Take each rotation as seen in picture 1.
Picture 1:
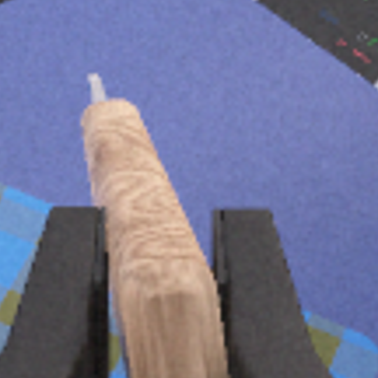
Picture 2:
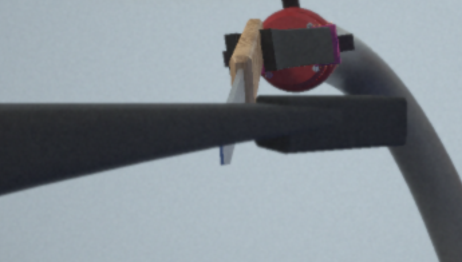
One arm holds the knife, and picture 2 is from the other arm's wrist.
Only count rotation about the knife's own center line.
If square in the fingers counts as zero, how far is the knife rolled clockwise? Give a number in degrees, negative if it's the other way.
-8
